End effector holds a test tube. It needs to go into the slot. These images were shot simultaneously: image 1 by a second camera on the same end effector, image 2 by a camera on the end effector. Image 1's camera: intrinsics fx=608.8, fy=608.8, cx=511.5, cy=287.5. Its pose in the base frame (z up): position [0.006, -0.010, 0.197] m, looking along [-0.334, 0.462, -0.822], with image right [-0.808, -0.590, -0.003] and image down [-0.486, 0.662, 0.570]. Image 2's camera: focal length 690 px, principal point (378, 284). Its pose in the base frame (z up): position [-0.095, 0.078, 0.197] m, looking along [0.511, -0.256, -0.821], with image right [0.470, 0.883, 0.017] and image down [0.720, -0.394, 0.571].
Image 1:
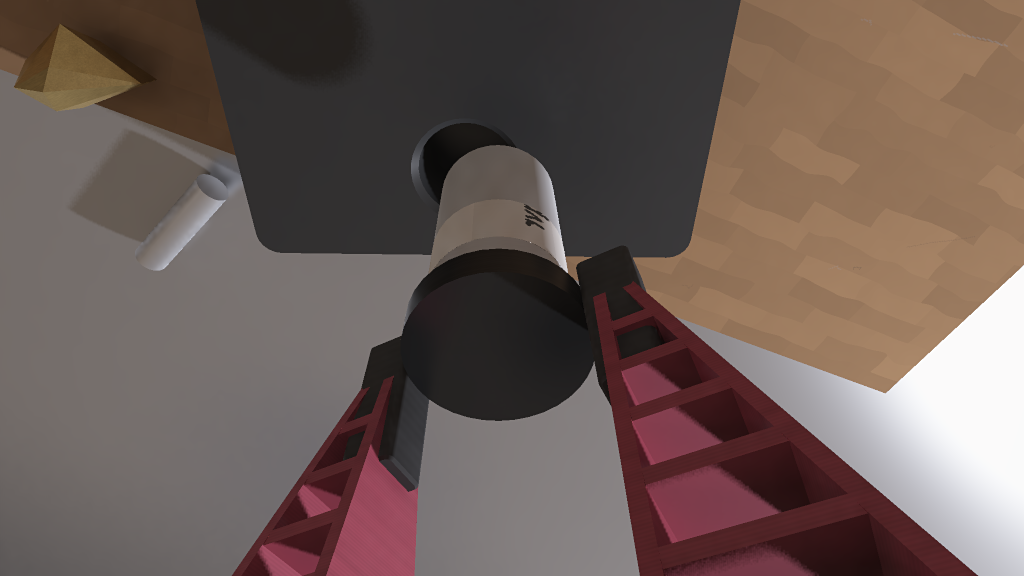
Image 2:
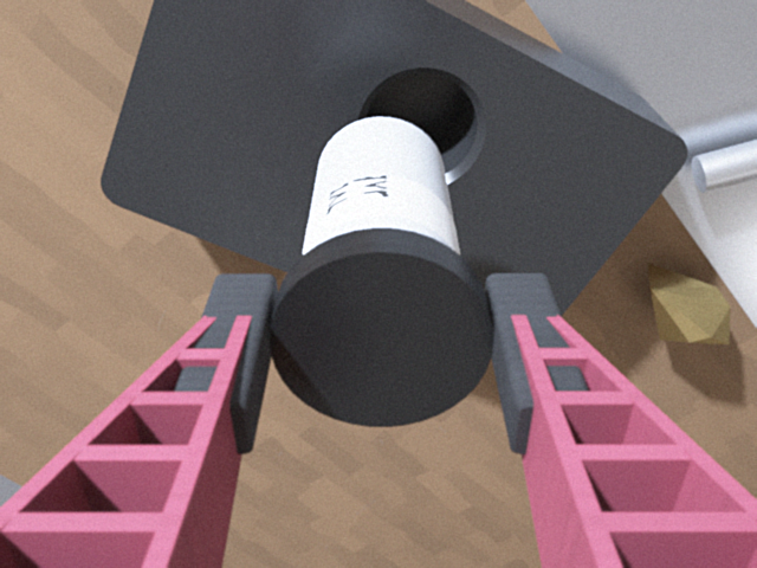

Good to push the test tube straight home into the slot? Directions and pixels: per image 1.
Not yet. Move the test tube 9.0 mm left and 6.0 mm farther from the camera. Then slide it straight in.
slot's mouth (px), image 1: (467, 173)
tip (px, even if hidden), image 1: (497, 196)
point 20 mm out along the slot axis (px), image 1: (462, 204)
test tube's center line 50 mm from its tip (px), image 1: (498, 315)
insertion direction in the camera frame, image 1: [0.00, -0.57, 0.82]
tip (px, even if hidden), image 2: (381, 176)
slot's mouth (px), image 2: (421, 132)
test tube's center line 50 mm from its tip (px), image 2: (381, 306)
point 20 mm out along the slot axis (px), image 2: (427, 165)
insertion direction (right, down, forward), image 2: [-0.02, -0.57, 0.82]
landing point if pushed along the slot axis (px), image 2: (379, 133)
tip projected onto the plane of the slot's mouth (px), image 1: (499, 157)

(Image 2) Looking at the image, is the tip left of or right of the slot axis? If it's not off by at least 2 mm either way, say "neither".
left

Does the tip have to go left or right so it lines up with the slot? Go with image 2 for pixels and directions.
right
